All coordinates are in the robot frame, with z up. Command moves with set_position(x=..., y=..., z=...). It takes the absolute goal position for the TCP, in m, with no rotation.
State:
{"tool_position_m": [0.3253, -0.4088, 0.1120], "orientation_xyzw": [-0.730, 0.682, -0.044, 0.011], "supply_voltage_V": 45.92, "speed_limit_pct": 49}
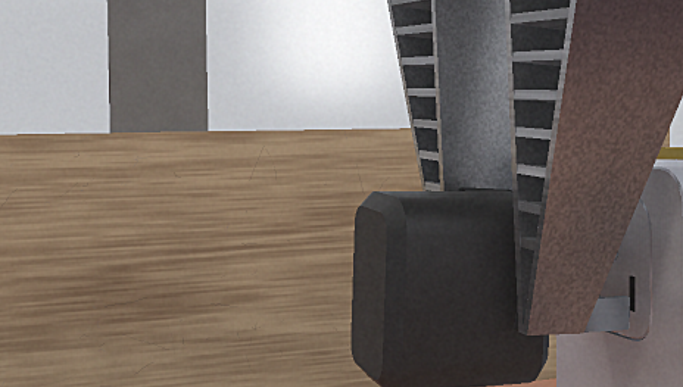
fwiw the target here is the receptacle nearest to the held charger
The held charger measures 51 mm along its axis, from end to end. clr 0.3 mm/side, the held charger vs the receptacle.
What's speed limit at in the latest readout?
49%
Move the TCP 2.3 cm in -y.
set_position(x=0.3253, y=-0.4318, z=0.1120)
